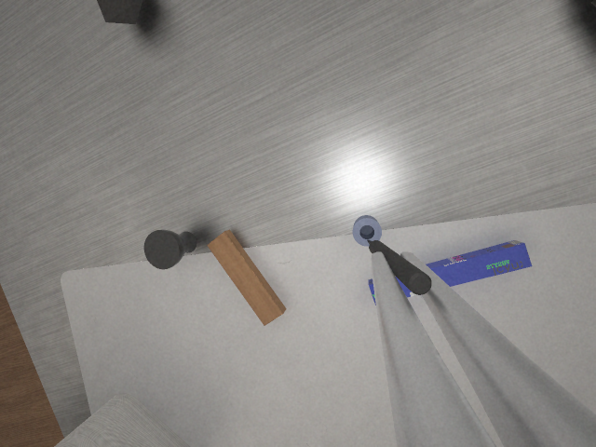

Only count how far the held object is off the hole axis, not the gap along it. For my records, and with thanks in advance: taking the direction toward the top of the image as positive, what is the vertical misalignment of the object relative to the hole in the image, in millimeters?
-5.2 mm
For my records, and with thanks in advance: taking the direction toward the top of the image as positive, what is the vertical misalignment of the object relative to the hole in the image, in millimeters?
-5.2 mm
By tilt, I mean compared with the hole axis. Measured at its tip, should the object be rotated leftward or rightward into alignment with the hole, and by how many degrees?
Rightward, 11°
